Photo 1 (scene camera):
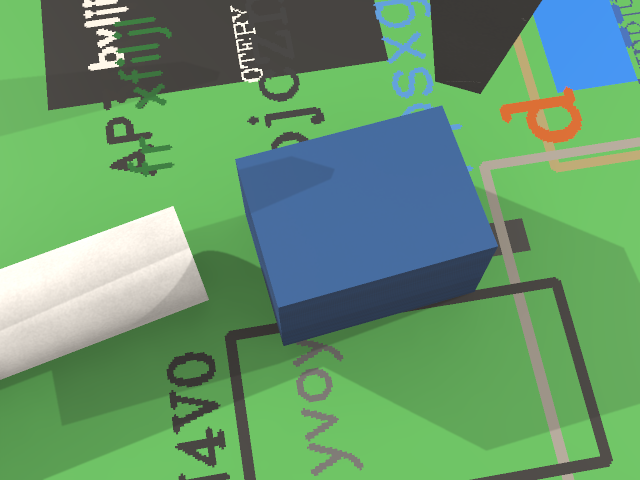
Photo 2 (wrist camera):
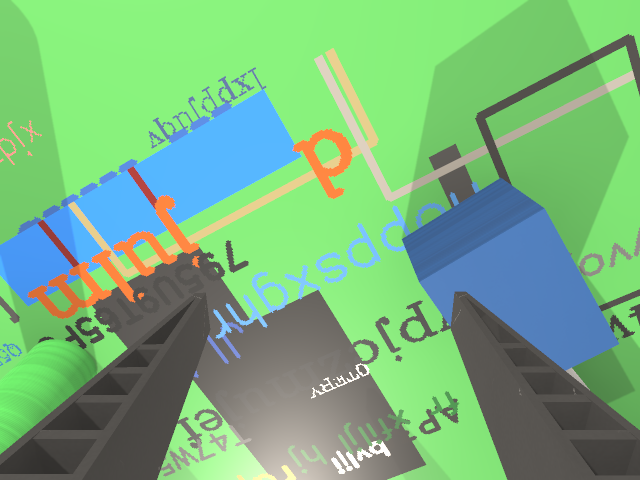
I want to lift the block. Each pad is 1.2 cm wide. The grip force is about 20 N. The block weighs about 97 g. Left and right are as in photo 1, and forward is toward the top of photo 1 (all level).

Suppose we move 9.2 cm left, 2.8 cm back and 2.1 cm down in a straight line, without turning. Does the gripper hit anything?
No
